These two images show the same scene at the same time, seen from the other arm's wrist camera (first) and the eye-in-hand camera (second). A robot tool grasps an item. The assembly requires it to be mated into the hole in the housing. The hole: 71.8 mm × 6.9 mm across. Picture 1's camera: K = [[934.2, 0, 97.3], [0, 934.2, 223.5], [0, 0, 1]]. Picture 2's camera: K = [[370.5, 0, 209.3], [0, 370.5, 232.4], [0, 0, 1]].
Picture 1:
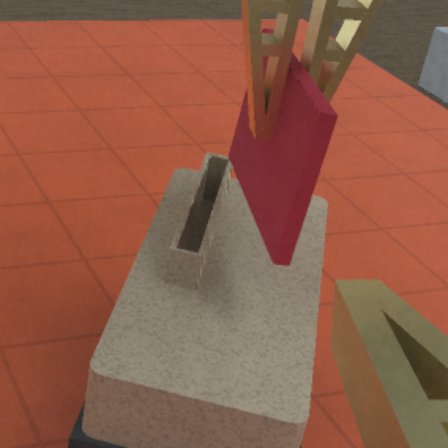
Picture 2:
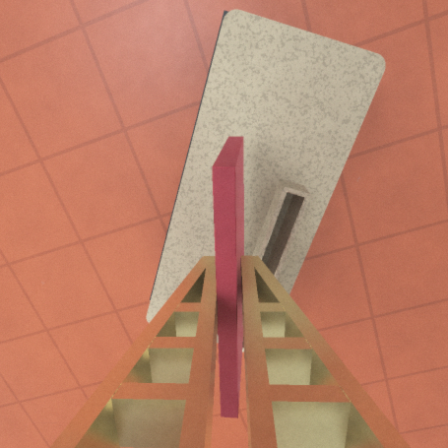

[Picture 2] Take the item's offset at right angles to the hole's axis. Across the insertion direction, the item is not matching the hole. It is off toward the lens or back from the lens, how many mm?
Toward the lens, 23.3 mm.
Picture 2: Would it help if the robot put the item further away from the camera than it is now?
Yes
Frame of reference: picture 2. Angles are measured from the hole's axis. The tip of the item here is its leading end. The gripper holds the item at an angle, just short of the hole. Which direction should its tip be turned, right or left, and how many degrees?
Left, 3.8 degrees
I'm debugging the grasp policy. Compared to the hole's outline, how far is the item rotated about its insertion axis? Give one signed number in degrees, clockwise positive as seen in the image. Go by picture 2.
-17.9°
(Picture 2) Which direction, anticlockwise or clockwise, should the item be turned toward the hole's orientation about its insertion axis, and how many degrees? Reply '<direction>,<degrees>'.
clockwise,17.9
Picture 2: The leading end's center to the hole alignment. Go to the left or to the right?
Right
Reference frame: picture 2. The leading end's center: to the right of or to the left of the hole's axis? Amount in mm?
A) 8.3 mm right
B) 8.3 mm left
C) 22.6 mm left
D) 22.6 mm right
B
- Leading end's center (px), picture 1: [255, 206]
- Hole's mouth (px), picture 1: [205, 198]
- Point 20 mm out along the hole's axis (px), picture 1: [215, 145]
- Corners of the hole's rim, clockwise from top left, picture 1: [210, 154], [228, 158], [198, 252], [176, 247]
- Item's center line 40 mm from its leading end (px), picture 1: [290, 87]
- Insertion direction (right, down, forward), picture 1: [-0.11, 0.86, 0.49]
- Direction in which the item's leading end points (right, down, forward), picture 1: [-0.17, 0.86, 0.48]
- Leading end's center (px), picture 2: [237, 236]
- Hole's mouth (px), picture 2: [264, 277]
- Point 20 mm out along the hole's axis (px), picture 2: [268, 305]
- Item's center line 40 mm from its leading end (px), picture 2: [228, 296]
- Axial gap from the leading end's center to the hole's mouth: 10.3 mm
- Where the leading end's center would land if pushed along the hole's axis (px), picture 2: [236, 226]
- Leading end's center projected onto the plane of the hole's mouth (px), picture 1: [249, 234]
